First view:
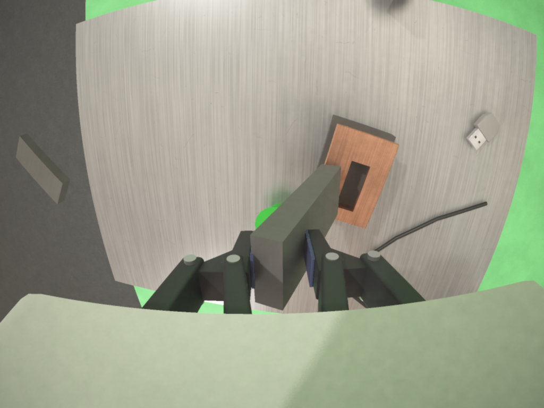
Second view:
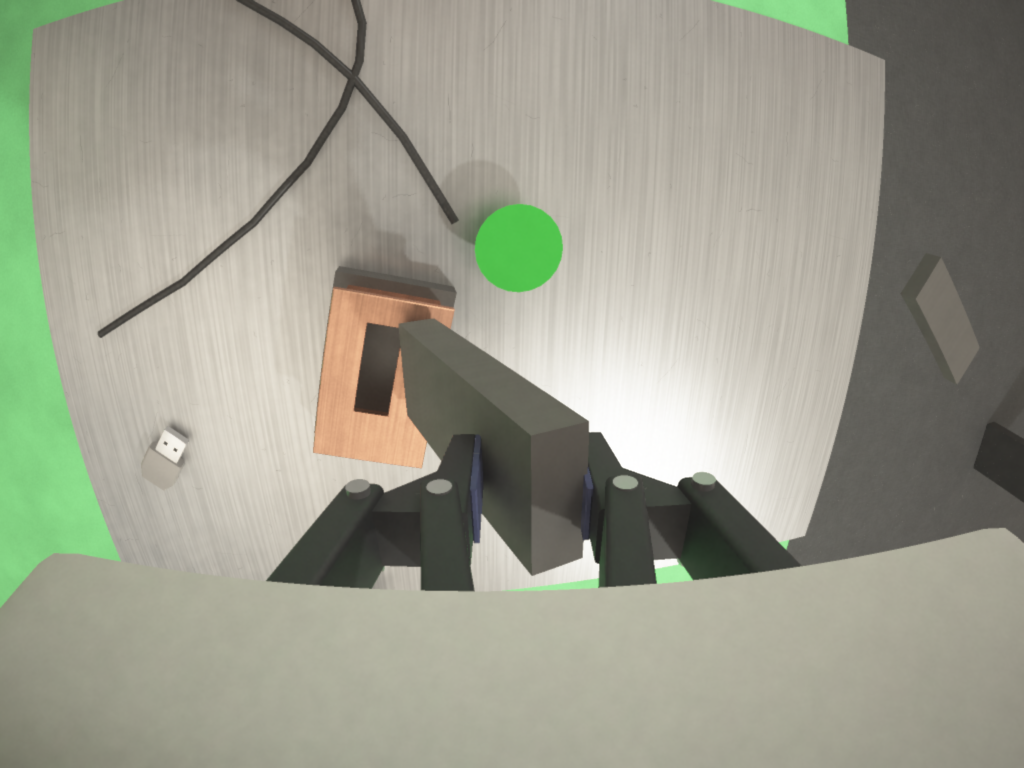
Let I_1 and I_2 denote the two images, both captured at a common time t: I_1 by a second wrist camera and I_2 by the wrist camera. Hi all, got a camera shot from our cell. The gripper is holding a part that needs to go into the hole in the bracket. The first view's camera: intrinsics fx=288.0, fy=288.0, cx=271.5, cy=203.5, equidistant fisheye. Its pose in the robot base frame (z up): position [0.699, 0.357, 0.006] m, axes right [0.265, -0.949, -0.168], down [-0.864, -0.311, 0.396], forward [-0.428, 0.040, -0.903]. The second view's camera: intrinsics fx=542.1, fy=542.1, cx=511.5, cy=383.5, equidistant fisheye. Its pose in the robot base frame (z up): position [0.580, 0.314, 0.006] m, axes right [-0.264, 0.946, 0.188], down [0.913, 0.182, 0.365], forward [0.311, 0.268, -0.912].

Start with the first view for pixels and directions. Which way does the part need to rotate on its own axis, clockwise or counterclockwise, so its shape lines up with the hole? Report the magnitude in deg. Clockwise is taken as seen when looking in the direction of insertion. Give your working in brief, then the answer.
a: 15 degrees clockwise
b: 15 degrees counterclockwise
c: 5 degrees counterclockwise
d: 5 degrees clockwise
Across its tip, its midline runs from (320, 188) to (339, 191)
Matched to the hole, that would run from (321, 186) to (338, 193)
So it's rolled about 15° counterclockwise
So: a
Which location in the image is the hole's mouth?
(352, 187)
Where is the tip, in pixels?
(330, 189)
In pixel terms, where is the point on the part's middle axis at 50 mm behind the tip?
(304, 225)
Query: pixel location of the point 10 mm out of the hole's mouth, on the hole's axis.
(354, 192)
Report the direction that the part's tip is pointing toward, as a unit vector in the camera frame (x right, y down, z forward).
[0.42, -0.39, 0.82]
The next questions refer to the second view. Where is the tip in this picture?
(420, 367)
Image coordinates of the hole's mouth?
(377, 371)
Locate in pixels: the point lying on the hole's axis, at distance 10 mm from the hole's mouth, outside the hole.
(376, 381)
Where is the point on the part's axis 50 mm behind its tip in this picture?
(476, 423)
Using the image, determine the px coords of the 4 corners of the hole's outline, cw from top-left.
(366, 322), (403, 328), (388, 416), (353, 411)
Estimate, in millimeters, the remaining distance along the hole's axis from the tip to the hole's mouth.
3.7 mm
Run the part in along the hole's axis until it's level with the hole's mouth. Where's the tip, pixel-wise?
(419, 364)
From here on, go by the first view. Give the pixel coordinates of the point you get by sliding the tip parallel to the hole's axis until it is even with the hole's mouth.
(329, 187)
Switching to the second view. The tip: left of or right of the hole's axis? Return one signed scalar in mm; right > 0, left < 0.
14.5
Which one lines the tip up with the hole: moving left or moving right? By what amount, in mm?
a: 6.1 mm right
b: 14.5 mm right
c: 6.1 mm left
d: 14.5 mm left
d
